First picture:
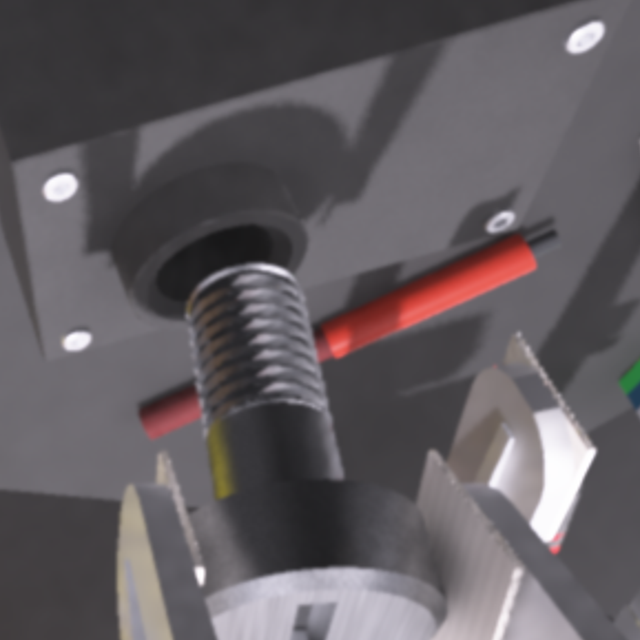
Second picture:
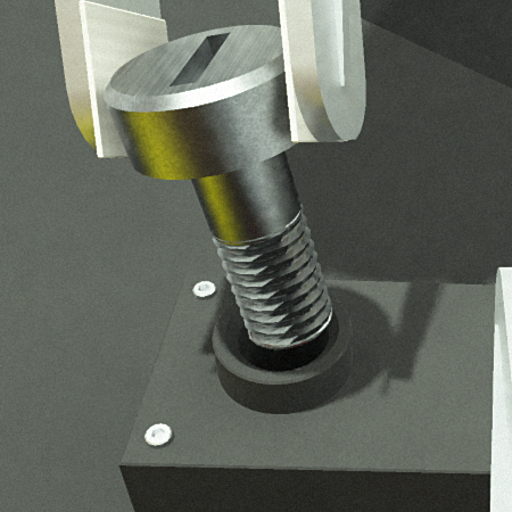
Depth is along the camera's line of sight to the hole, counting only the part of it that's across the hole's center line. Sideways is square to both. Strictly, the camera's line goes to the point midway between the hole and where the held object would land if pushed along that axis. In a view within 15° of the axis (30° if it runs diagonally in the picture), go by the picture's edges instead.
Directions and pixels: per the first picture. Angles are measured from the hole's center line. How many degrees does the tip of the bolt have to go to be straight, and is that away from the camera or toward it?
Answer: 10°, toward the camera
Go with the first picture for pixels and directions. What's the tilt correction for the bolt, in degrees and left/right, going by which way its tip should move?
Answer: 10° left
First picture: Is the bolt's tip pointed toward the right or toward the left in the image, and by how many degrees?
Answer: Toward the right, 10°
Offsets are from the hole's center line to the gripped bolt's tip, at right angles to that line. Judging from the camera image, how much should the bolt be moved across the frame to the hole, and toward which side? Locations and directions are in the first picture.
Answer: 2 mm toward the left
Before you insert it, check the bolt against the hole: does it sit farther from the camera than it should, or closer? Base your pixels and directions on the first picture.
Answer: Farther
